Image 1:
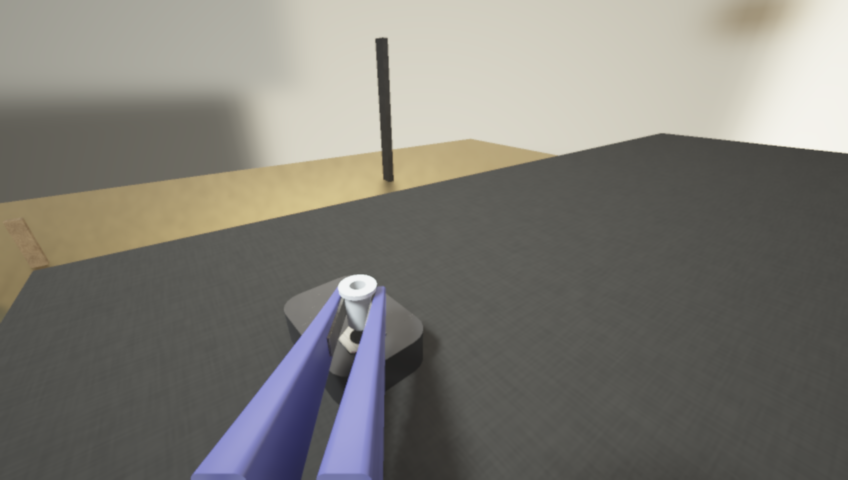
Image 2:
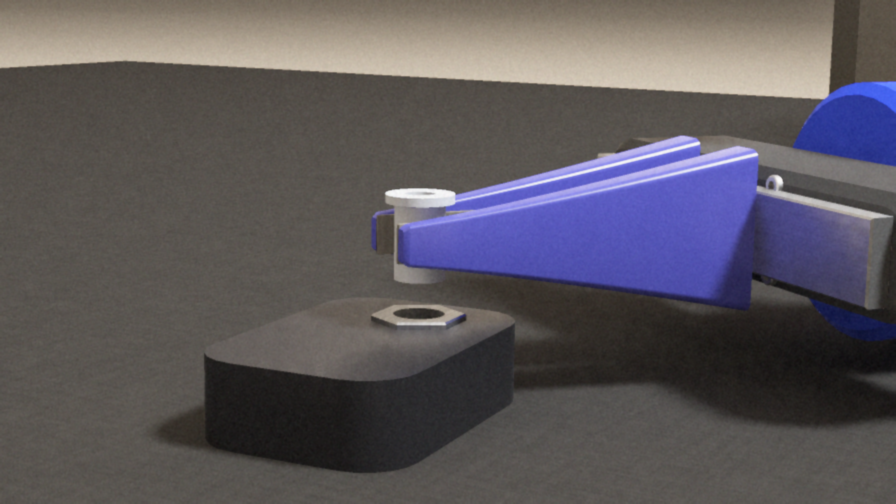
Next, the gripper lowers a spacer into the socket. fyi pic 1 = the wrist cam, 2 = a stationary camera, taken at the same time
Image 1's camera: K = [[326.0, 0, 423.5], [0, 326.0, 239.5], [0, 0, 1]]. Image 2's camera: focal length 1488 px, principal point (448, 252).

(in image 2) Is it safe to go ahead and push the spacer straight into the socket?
Yes. It's lined up and straight, so guide it straight in.
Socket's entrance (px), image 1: (362, 335)
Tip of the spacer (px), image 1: (360, 321)
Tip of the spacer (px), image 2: (419, 278)
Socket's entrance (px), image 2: (418, 313)
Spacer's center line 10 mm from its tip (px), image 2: (420, 235)
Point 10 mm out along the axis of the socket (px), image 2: (419, 270)
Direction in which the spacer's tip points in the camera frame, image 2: [-0.01, 0.99, 0.17]
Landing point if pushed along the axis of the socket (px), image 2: (419, 313)
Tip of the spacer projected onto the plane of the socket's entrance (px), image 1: (362, 335)
